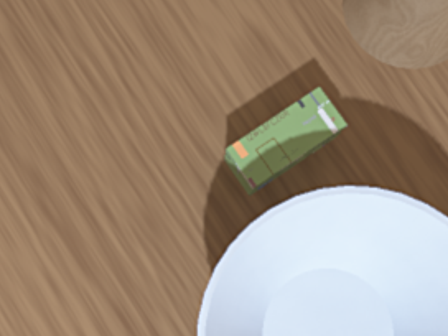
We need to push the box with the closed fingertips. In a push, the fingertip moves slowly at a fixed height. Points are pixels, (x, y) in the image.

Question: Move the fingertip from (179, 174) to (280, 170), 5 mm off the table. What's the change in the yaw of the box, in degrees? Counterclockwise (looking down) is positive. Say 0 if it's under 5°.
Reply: 22
